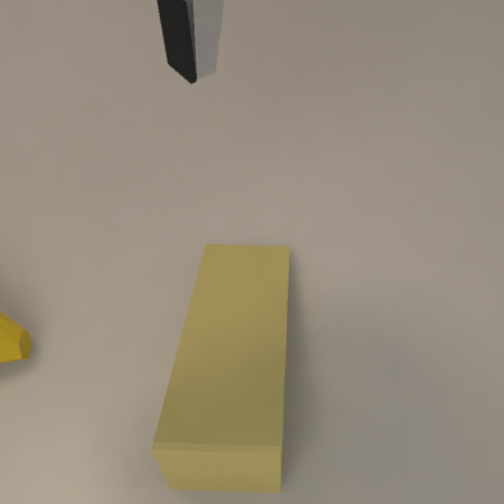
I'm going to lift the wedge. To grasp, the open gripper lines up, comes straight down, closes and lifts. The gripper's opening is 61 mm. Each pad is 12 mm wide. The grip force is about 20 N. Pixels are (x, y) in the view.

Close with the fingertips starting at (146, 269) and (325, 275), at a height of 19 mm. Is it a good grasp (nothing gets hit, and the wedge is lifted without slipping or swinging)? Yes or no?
No
